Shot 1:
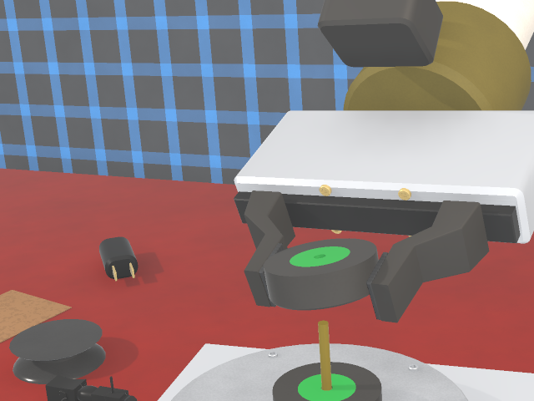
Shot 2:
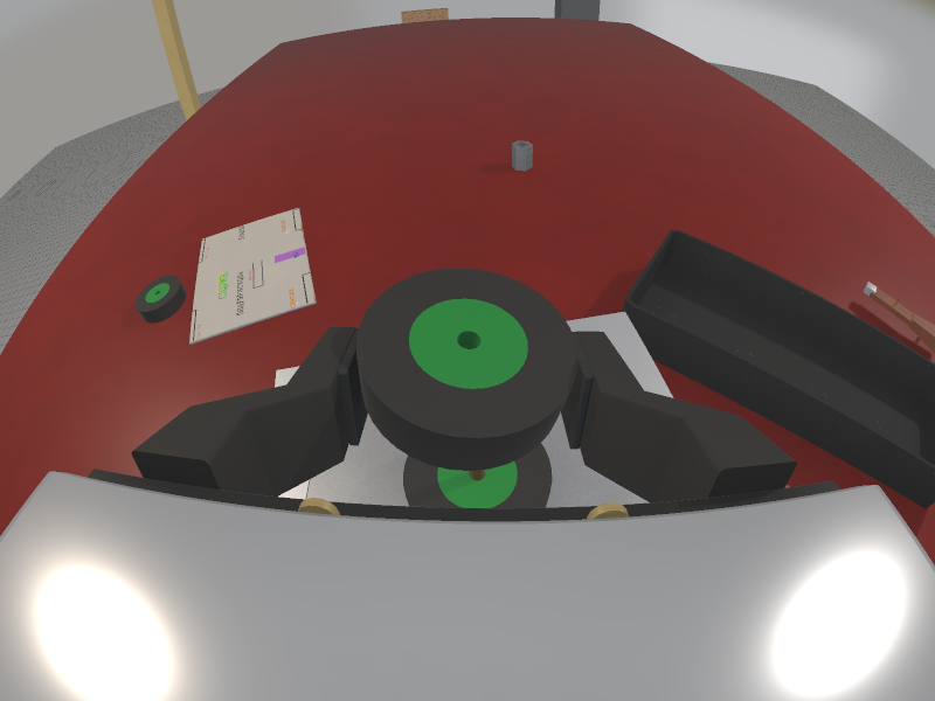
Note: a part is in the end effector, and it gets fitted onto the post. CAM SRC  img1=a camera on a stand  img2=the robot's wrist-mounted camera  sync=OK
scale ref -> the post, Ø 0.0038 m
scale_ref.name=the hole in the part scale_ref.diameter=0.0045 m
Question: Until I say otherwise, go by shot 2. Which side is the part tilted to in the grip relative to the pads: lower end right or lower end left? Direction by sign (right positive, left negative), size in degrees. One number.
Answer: -5

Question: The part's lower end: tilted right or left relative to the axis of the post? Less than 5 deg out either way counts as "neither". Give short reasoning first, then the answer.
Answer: Lower end at (462,381)
10 mm back along its center line: (467,349)
If it were straight, that would be at (460,348)
The difference has a component of 7.0 px right
At about 5.3 px/mm, that's 7.0 / 5.3 = 1.3 mm
Its back end leans asin(1.3 / 10) = 7° that way, so its lower end points left
Answer: left

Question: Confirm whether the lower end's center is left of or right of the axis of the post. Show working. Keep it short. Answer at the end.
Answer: Lower end at (462,381), post at (475,420)
Gap along the axis ≈ 13.9 mm
Pushed straight on, it lands at (465,418)
Its miss has a component of 9.3 px left
Scale that way ≈ 4.39 px/mm
Offset = 9.3 / 4.39 = 2.1 mm
Answer: left
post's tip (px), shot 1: (323,322)
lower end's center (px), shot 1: (325,289)
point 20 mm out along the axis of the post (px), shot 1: (320,272)
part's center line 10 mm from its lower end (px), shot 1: (321,263)
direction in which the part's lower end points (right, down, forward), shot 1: [0.18, 0.96, 0.22]
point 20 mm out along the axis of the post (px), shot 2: (472,365)
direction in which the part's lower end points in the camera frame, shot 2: [-0.10, 0.65, 0.76]
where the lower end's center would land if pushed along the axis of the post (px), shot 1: (327,324)

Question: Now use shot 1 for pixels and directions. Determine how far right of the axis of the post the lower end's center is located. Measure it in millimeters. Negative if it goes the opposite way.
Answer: 1.6
